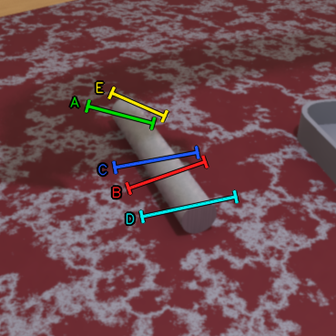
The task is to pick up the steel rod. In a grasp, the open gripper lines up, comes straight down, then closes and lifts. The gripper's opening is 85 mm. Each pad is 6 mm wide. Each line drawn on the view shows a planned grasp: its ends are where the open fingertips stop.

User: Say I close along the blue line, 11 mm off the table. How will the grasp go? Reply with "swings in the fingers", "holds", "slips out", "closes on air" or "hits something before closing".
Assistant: holds
